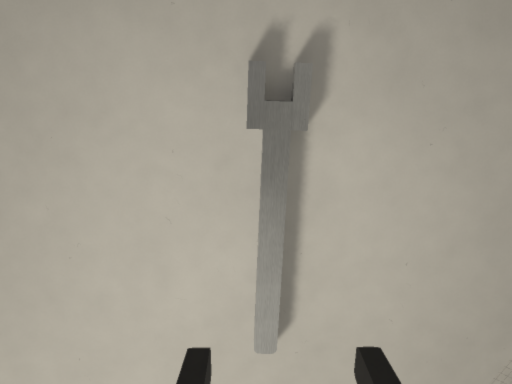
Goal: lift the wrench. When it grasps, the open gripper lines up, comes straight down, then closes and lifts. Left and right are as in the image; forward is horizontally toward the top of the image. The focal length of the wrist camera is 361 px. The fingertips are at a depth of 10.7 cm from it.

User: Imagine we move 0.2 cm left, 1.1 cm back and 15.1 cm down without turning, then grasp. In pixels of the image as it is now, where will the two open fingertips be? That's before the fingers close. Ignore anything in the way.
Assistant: (230, 215) and (291, 216)

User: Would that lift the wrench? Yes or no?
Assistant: Yes
